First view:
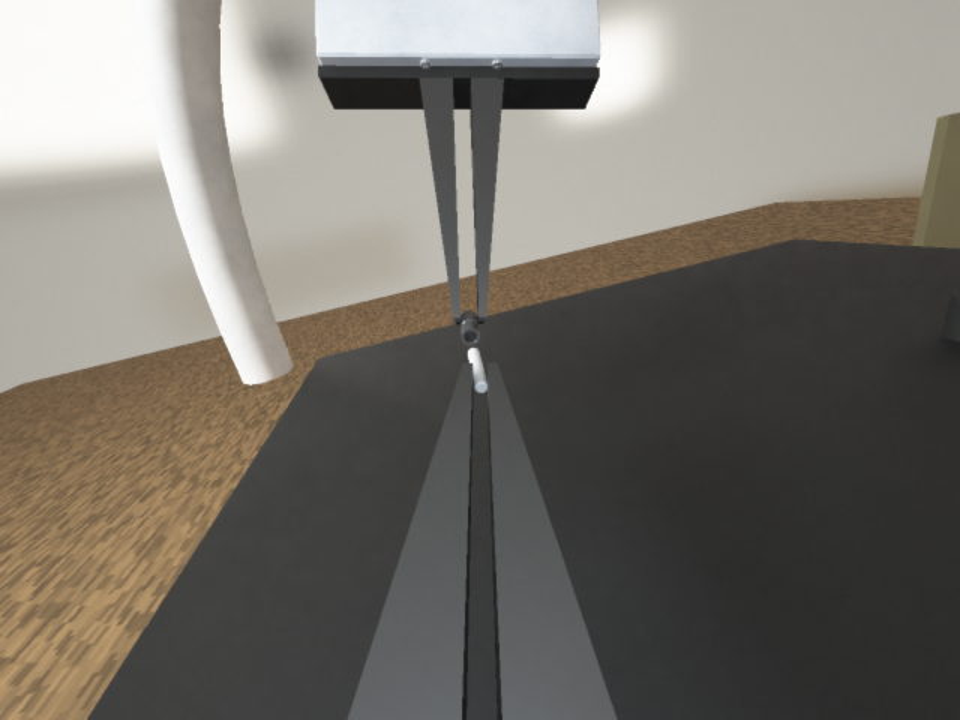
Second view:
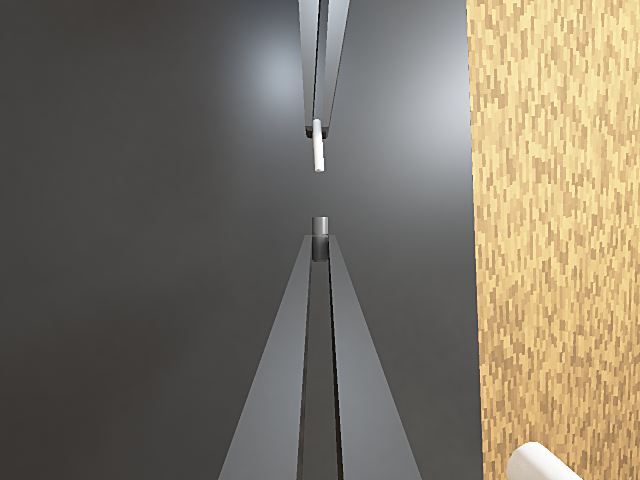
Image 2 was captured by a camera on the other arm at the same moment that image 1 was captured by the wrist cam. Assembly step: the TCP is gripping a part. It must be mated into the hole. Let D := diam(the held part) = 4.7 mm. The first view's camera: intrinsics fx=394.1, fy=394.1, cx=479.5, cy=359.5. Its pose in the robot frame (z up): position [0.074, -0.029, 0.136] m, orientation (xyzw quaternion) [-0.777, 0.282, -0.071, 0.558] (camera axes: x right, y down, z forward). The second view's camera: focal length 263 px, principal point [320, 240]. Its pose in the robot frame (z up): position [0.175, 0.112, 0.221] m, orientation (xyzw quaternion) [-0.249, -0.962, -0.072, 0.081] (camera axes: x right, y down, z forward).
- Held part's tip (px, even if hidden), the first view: [473, 352]
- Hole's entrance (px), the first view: [470, 337]
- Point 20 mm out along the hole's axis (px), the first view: [472, 357]
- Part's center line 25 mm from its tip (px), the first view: [481, 385]
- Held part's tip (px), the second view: [319, 171]
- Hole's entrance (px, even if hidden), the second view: [320, 217]
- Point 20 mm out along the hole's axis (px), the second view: [320, 181]
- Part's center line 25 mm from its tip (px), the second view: [316, 124]
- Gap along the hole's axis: 24.2 mm
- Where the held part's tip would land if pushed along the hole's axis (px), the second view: [319, 216]
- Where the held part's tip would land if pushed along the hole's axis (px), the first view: [471, 328]
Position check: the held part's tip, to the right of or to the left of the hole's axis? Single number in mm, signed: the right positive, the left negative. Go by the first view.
0.5
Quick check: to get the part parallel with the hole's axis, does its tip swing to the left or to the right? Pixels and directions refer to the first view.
Right
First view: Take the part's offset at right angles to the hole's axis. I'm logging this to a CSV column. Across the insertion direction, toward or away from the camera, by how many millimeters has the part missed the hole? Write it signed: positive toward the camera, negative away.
4.4
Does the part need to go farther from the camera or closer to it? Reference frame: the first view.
Farther from the camera, by 4.4 mm.
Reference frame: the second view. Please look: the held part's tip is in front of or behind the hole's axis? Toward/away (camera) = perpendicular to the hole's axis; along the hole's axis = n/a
In front
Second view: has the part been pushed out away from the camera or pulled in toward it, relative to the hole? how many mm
pulled in toward the camera, 4.4 mm
